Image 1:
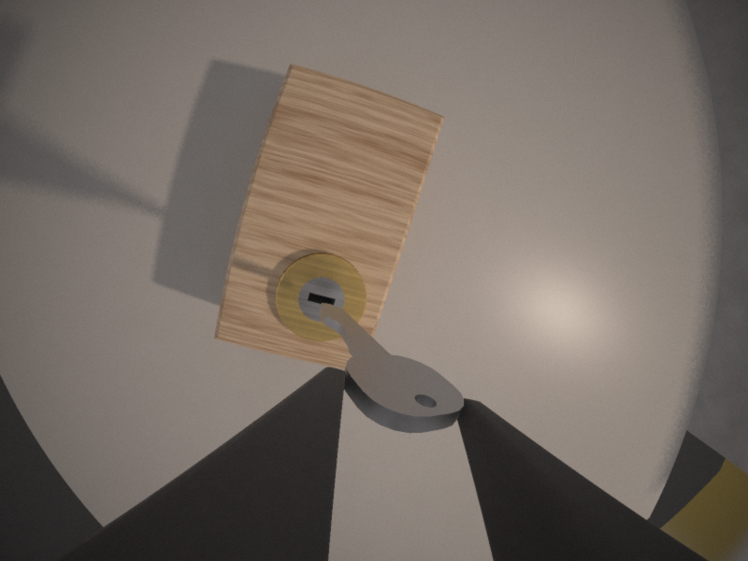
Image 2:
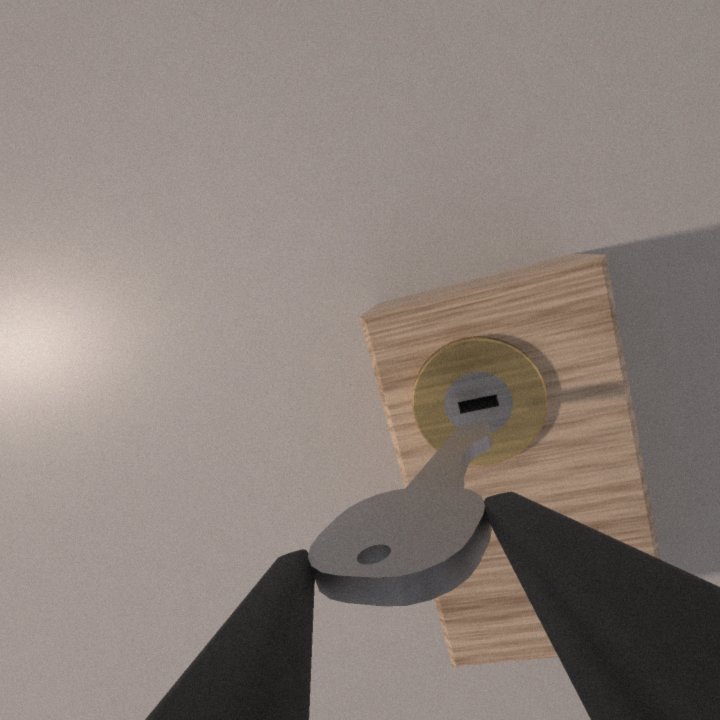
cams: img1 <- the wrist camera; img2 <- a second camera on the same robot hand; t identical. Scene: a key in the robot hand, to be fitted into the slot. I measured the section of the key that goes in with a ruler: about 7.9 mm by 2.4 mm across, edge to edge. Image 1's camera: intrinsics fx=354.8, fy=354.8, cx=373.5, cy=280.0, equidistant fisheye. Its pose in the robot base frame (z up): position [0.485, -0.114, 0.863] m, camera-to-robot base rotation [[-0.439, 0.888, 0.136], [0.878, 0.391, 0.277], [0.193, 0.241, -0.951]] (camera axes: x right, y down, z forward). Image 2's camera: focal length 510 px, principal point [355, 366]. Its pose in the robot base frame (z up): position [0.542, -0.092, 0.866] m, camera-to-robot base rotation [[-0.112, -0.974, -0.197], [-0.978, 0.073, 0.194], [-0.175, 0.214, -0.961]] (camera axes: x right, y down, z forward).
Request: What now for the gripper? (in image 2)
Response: Swing the key's rear end 19° right, pivoting on its tip. Shift the key 1.2 mm toward the camera. Then slide it straight in.
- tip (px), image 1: [324, 307]
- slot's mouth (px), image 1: [321, 299]
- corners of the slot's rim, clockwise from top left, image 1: [309, 292], [335, 299], [333, 307], [307, 300]
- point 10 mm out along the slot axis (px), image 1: [323, 310]
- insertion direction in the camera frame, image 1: [-0.19, -0.24, 0.95]
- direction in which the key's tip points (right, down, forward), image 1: [-0.48, -0.33, 0.82]
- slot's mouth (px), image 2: [478, 404]
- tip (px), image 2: [482, 426]
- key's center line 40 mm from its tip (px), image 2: [396, 542]
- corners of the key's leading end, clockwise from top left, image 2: [475, 421], [487, 419], [490, 431], [478, 432]
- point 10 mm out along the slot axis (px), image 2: [481, 419]
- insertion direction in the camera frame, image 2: [0.17, -0.21, 0.96]
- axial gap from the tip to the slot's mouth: 10.8 mm
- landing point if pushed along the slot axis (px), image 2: [479, 409]
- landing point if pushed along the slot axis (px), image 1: [322, 296]

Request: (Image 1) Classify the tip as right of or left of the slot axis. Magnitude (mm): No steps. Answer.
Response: right, 0.5 mm
